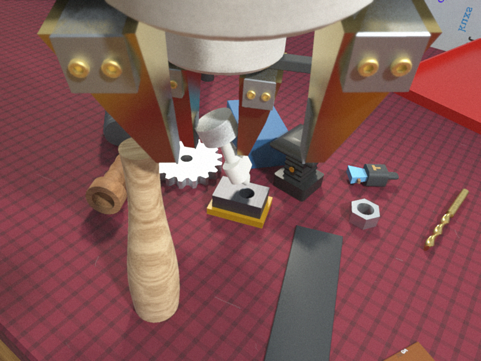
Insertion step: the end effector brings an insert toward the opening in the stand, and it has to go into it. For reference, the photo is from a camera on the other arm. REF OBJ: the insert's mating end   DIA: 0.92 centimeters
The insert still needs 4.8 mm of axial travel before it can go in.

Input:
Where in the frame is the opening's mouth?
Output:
(246, 193)
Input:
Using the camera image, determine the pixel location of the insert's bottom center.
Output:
(247, 183)
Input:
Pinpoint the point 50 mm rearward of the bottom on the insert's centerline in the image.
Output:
(216, 125)
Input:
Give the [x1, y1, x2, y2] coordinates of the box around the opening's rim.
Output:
[239, 188, 254, 198]
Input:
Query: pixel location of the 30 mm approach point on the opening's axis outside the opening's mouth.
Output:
(250, 158)
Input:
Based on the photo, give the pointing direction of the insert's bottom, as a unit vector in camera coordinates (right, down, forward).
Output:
[0.40, 0.74, 0.54]
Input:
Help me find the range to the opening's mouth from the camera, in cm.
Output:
29.0 cm
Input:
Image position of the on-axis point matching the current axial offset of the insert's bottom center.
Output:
(247, 187)
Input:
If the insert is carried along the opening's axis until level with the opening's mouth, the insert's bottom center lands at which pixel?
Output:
(246, 188)
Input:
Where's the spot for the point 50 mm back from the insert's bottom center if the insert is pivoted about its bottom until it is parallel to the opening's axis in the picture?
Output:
(252, 122)
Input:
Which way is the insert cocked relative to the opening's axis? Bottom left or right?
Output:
right
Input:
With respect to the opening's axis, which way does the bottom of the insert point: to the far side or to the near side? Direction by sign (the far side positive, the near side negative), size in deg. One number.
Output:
-1
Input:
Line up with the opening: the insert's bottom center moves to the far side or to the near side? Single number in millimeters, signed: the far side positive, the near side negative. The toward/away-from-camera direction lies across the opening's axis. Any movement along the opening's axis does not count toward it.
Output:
-5
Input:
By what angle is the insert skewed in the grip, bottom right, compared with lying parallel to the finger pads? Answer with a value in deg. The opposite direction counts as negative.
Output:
27
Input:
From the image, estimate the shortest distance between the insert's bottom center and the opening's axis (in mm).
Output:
5 mm
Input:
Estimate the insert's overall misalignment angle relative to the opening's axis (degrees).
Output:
27°
